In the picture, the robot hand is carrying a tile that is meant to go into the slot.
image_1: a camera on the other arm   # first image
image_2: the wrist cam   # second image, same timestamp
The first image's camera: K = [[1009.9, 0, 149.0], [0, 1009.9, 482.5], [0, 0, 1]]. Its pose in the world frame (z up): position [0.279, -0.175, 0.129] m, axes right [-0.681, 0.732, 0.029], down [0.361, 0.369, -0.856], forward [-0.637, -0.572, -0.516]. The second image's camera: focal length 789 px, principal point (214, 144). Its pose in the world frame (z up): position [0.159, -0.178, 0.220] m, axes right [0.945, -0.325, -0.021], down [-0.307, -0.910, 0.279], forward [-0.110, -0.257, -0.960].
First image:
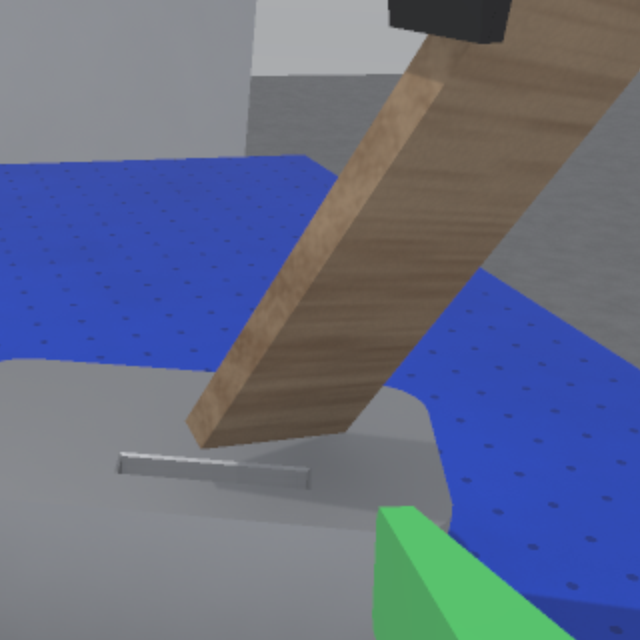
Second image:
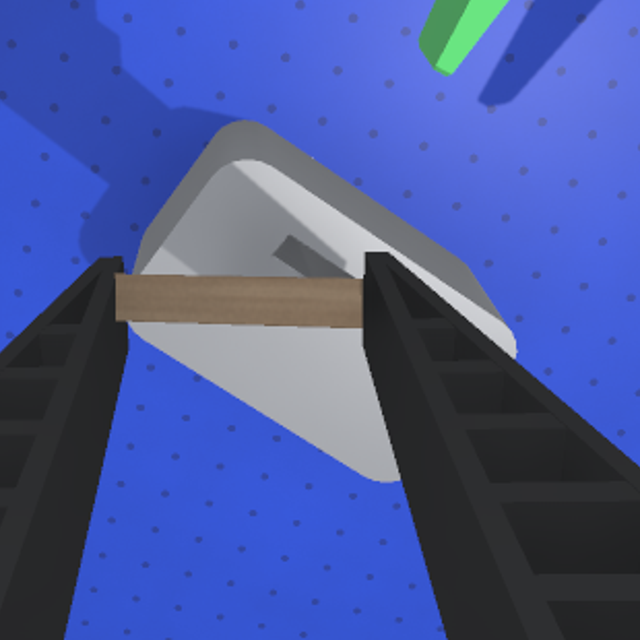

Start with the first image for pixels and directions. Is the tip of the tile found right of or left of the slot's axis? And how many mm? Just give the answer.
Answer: Right, 9.0 mm
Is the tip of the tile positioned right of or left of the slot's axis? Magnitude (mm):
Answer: Right, 9.0 mm
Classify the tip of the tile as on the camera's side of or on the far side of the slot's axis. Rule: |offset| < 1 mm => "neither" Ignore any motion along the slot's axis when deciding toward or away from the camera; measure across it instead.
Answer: Far side
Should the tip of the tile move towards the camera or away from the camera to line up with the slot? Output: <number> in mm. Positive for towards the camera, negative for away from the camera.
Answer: 5.1
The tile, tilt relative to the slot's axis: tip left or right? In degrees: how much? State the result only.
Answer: Left, 22.7°
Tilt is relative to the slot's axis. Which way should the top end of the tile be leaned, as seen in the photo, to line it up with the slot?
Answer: Left
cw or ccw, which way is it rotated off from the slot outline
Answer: ccw
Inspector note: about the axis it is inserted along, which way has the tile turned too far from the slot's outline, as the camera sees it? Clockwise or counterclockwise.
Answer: counterclockwise
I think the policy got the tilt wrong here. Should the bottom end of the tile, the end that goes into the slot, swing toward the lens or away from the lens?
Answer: toward
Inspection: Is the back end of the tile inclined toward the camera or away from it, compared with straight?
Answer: The back end is inclined 15.9° toward the camera.
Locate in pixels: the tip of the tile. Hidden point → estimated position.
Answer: (267, 427)
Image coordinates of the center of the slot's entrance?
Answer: (213, 470)
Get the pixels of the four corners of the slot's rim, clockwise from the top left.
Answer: (122, 453), (307, 469), (308, 488), (117, 471)
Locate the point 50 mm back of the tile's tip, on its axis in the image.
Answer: (428, 206)
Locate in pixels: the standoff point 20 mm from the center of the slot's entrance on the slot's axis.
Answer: (220, 368)
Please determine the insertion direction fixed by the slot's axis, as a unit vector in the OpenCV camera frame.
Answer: [-0.03, 0.86, 0.52]
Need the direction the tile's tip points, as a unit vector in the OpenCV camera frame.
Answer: [-0.38, 0.60, 0.71]
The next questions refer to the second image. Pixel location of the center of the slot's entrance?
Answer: (335, 281)
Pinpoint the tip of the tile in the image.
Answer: (296, 290)
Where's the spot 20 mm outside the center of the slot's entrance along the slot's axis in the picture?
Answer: (346, 321)
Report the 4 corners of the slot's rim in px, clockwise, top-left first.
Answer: (289, 235), (396, 307), (380, 326), (273, 256)
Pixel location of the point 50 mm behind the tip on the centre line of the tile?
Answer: (271, 294)
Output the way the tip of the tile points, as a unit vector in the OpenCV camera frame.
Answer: [0.19, 0.16, 0.97]
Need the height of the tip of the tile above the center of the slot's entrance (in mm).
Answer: 6.8 mm
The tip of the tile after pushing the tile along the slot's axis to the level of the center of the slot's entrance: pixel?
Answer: (294, 277)
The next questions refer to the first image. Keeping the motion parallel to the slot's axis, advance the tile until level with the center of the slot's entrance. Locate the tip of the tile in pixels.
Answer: (264, 460)
